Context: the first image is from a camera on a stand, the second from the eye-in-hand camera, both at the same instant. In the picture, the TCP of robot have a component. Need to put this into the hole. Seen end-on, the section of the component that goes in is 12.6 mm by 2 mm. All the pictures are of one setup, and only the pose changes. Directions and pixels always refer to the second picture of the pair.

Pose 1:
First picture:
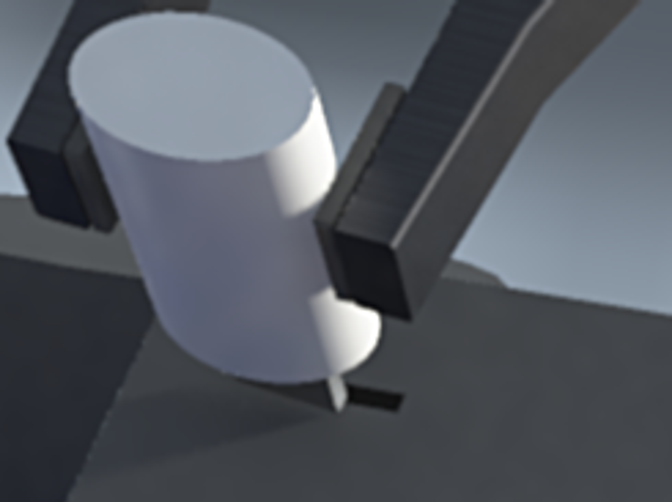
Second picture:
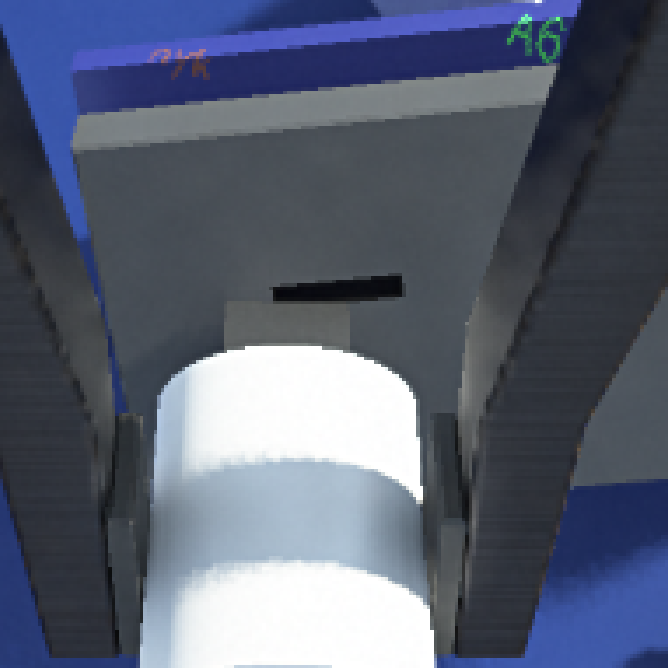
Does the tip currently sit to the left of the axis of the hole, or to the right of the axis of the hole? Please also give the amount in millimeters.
Left, 5 mm
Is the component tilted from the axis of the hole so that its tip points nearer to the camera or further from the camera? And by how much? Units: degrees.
Nearer, 8°
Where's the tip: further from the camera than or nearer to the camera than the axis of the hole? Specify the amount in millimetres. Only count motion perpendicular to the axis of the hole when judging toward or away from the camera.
Further, 2 mm
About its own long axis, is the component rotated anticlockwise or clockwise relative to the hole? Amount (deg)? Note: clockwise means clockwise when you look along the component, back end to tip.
Clockwise, 8°
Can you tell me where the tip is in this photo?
[286, 309]
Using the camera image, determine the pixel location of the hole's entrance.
[337, 292]

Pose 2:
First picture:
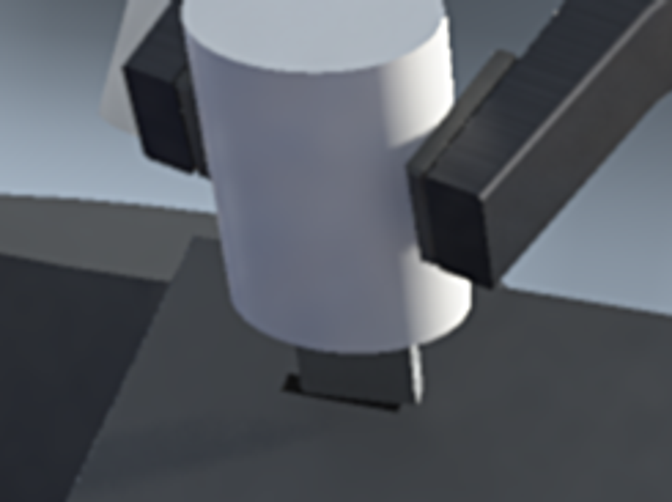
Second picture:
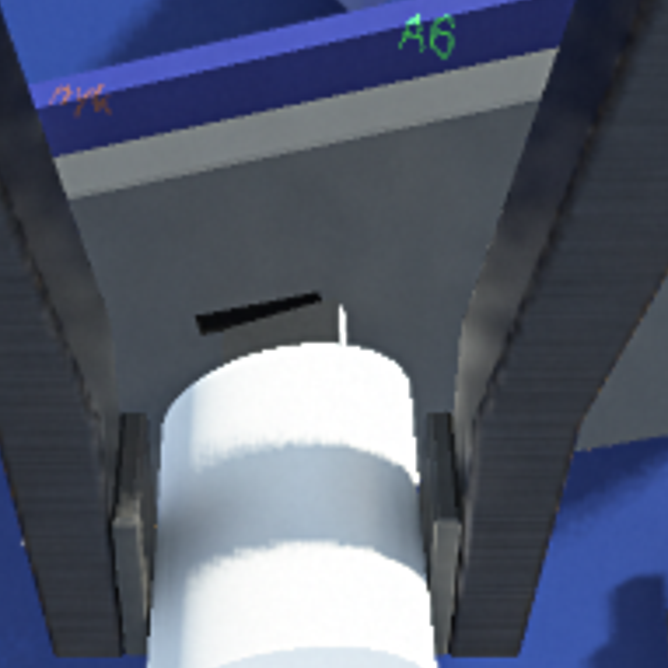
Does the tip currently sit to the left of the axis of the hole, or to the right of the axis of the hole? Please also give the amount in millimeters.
Right, 3 mm
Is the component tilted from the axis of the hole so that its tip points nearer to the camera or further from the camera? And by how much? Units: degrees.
Further, 2°
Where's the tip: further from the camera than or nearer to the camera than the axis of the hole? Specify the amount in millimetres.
0 mm
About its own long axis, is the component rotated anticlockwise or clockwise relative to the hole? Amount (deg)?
Anticlockwise, 5°
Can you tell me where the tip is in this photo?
[283, 320]
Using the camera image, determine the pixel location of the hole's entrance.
[259, 313]

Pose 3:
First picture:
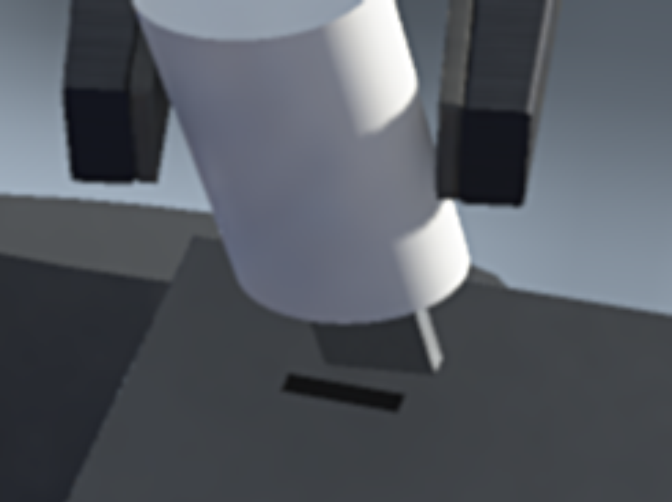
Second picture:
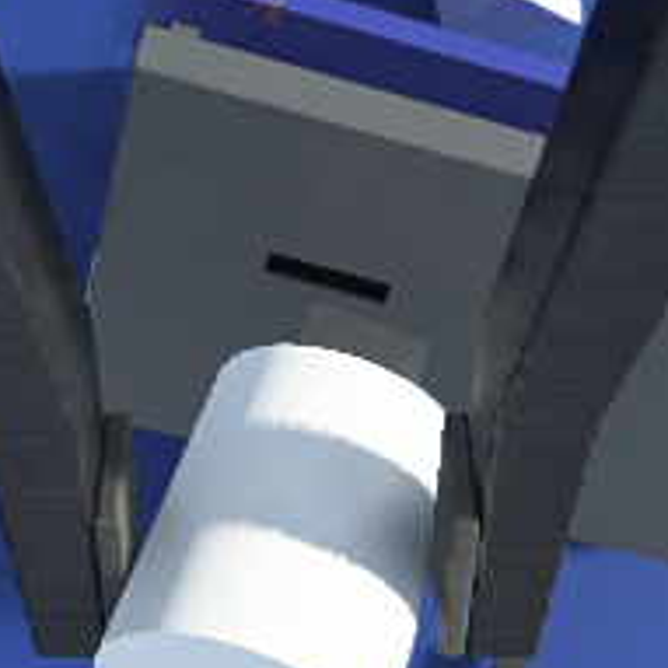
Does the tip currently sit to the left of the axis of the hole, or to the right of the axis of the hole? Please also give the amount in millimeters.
Right, 5 mm
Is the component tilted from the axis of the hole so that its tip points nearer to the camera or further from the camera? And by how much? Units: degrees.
Further, 1°
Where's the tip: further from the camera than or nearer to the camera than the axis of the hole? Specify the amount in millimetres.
Further, 1 mm
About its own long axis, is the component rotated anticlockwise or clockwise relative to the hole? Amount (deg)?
0°
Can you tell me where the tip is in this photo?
[370, 327]
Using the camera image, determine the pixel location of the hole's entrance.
[327, 278]

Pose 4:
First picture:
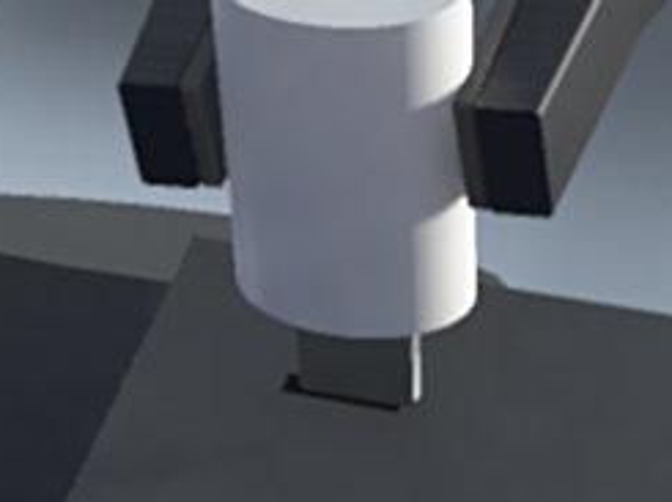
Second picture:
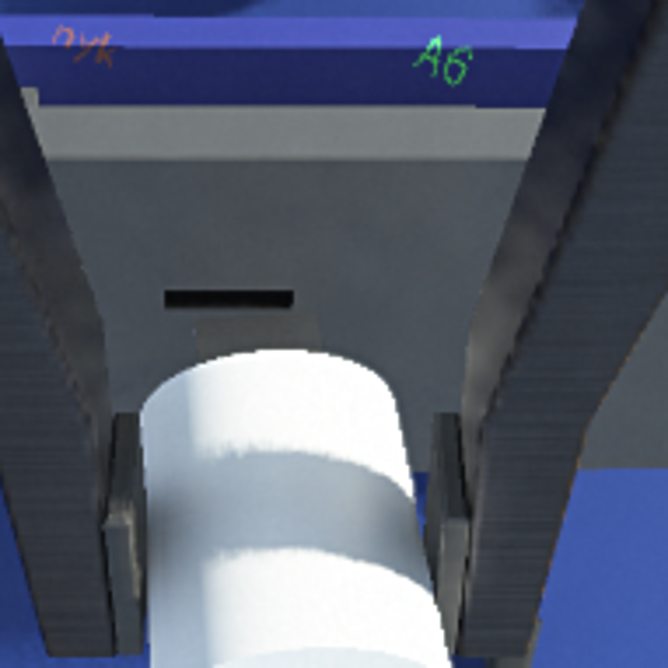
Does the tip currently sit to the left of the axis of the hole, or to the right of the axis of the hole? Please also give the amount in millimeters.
Right, 3 mm
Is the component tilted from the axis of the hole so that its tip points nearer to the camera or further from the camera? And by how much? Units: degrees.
Further, 7°
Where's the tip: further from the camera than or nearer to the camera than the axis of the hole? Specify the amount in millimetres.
Further, 1 mm
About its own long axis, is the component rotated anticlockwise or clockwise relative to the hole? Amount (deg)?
Anticlockwise, 2°
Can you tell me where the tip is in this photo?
[255, 323]
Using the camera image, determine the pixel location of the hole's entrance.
[228, 300]

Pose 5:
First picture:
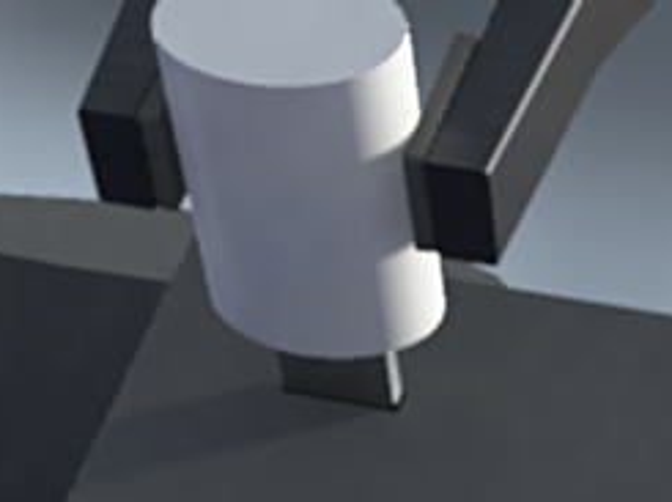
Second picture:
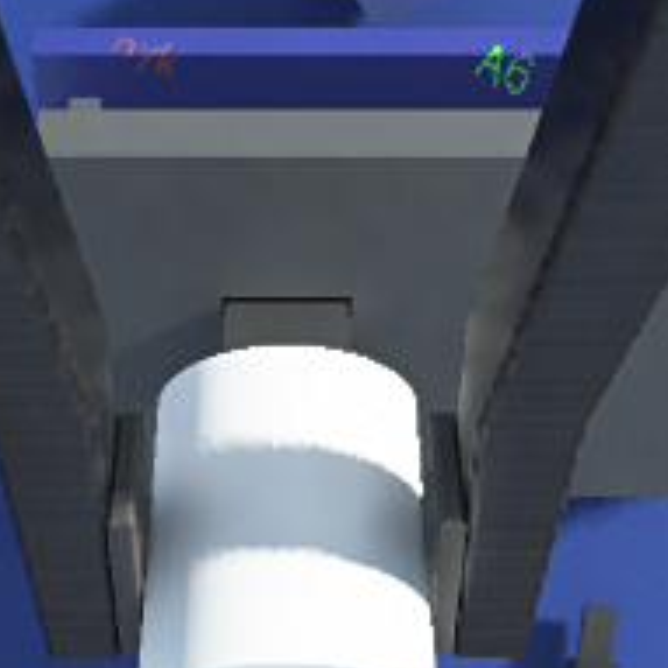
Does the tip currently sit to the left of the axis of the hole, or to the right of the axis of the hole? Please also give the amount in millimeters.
0 mm
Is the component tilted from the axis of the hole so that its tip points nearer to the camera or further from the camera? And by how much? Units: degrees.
0°
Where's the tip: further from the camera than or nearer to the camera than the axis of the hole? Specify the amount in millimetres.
0 mm
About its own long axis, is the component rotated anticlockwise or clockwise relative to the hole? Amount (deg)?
0°
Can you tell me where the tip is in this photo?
[286, 309]
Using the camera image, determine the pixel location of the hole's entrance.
[286, 308]
